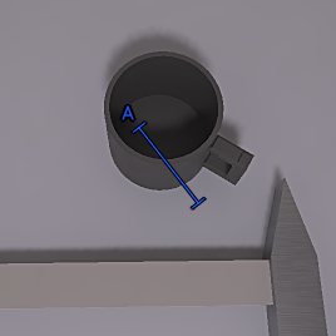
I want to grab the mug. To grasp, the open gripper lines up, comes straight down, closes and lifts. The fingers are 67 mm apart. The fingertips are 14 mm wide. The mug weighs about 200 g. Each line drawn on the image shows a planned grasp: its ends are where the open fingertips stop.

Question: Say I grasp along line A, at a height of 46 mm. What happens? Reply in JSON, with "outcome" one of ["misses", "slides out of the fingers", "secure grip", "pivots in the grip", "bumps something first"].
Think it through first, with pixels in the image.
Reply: Open fingertips: (138, 127) and (198, 203)
Way in: clear.
The fingers overlap it by 34 mm from their tips.
Width at the pads: 9 mm
Once gripped, the pads press on it about 10° from head-on.
Weight: about 200 g
Center of mass: (167, 130), 34 mm horizontally from the middle of where it's gripped
The pads can hold that.
Answer: {"outcome": "secure grip"}
